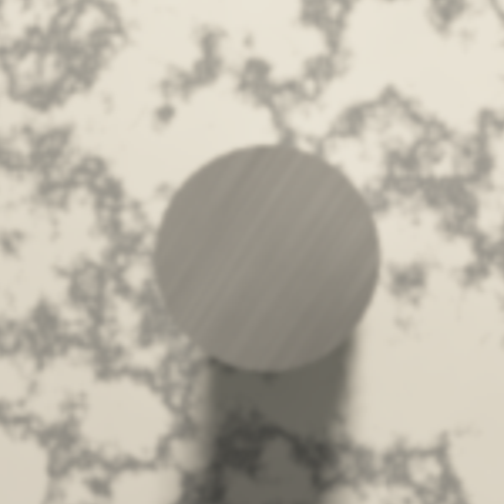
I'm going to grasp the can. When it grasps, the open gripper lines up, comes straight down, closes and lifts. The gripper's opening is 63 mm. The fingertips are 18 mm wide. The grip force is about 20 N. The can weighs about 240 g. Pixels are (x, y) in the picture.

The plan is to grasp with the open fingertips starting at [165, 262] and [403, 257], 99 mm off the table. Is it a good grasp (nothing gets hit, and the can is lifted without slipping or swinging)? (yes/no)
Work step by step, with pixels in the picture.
Way in: clear.
The fingers overlap it by 35 mm from their tips.
Width at the pads: 52 mm
Once gripped, the pads press on it head-on.
Weight: about 240 g
Center of mass: [280, 267], 1 mm horizontally from the middle of where it's gripped
The pads can hold that.
Answer: yes
